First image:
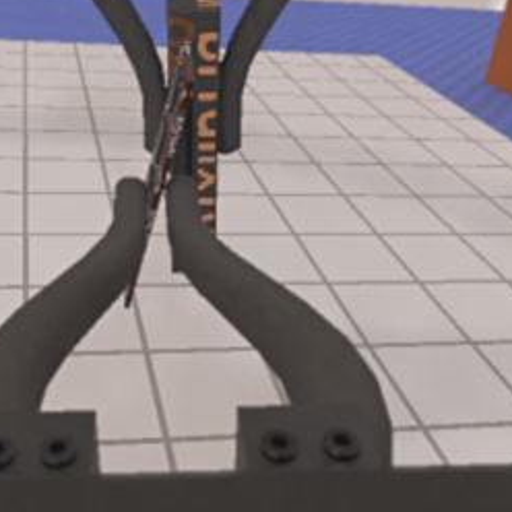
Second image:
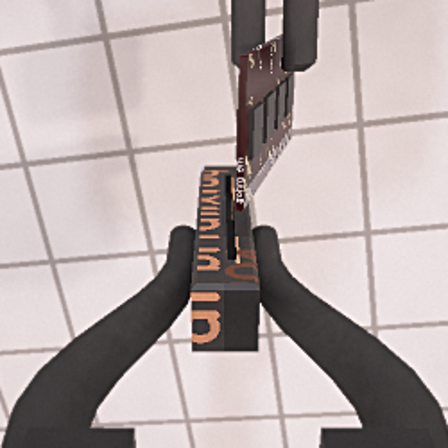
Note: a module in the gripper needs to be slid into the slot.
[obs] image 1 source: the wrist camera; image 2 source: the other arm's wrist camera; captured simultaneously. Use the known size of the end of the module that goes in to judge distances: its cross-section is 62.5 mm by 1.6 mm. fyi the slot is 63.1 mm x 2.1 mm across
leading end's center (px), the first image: (156, 148)
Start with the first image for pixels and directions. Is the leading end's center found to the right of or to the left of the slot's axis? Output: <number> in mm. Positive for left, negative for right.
9
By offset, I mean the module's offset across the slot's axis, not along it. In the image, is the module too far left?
Yes
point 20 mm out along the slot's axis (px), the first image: (192, 186)
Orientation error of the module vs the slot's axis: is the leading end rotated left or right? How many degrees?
right, 0.7°
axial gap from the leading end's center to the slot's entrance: 15 mm
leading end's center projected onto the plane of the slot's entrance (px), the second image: (266, 222)
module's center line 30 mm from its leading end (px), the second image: (273, 44)
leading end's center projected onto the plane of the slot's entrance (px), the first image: (156, 127)
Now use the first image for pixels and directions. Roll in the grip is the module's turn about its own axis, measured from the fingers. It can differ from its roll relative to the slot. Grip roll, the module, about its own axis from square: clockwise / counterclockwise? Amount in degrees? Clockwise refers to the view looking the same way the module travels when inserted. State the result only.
clockwise, 15.2°
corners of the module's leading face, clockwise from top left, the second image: (285, 139), (290, 139), (244, 210), (236, 209)
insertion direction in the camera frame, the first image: [0.01, -0.45, 0.89]
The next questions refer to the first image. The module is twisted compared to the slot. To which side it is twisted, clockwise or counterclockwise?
Clockwise
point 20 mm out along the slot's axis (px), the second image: (230, 138)
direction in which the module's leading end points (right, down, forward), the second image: [-0.01, 0.93, 0.36]
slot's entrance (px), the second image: (229, 210)
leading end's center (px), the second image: (268, 168)
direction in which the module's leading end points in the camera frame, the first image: [0.02, -0.45, 0.89]
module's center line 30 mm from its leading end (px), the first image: (156, 201)
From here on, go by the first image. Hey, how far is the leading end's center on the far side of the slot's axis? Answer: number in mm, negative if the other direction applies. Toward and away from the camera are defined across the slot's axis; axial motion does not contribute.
-9
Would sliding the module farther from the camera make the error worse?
No
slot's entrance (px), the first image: (188, 155)
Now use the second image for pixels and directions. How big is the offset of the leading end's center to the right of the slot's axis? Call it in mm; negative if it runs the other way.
10
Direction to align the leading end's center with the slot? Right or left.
left
